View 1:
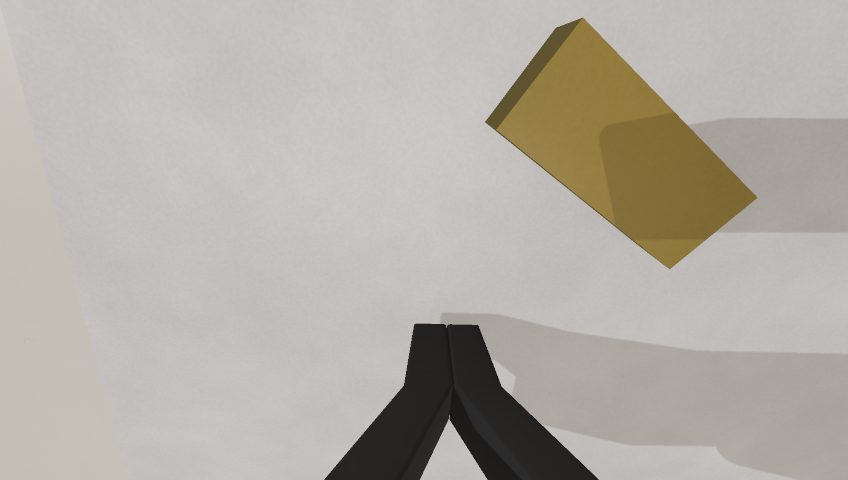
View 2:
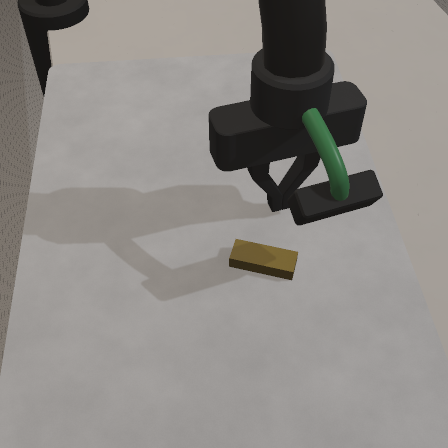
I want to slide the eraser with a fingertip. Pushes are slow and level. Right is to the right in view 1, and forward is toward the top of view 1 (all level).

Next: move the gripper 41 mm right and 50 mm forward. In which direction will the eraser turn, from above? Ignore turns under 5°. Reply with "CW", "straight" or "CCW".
CCW

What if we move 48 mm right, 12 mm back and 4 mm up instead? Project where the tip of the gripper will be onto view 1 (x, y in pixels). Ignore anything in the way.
[603, 379]
